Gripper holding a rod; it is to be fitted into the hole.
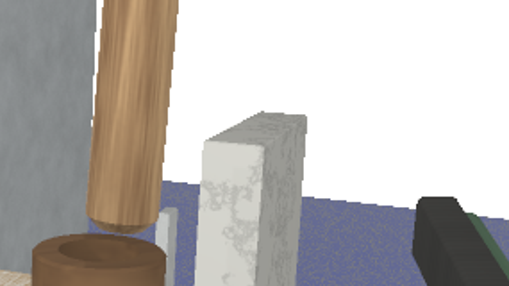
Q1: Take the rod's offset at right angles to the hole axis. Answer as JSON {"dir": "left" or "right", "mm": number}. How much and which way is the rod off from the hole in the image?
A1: {"dir": "right", "mm": 3}
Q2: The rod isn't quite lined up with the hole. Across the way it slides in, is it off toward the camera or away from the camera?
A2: away
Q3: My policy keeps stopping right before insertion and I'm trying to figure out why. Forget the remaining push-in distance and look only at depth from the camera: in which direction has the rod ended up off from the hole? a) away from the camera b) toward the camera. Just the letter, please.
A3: a
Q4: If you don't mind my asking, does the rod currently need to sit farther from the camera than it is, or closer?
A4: closer
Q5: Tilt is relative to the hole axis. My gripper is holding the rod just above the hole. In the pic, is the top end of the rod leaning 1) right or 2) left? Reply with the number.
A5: 1
